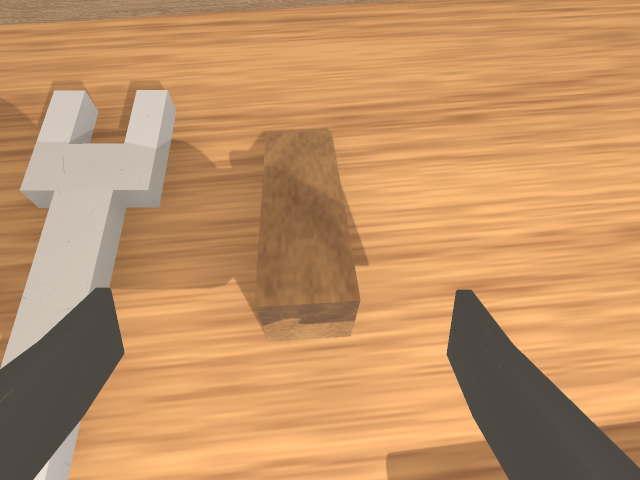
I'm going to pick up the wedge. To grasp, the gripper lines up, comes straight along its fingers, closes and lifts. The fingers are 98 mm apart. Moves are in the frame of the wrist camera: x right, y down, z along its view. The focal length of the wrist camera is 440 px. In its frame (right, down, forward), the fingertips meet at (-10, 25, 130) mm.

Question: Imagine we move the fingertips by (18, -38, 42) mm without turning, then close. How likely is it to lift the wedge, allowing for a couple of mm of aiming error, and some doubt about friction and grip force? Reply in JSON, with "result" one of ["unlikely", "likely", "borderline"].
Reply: {"result": "likely"}

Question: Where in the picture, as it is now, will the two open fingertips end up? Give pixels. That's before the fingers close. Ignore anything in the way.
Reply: (213, 204) and (464, 205)

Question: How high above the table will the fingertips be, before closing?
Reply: 27 mm
